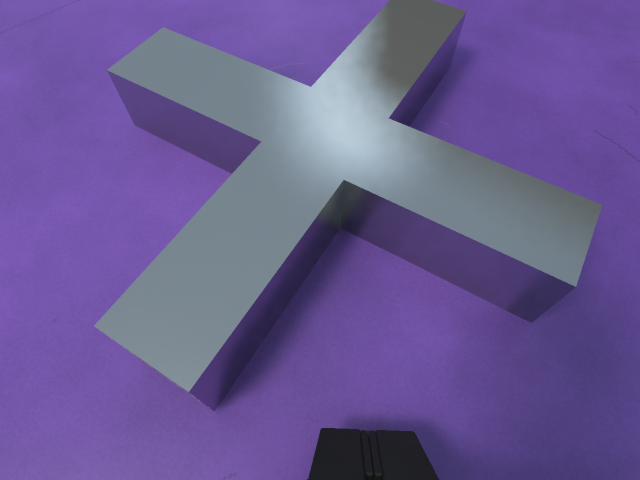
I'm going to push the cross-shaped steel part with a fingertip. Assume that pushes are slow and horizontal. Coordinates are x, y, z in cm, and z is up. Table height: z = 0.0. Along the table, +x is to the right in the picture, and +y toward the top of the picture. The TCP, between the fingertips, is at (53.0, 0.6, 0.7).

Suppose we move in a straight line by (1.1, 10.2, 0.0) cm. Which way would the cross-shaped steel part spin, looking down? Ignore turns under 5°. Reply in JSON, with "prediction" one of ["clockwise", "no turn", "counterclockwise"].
{"prediction": "counterclockwise"}
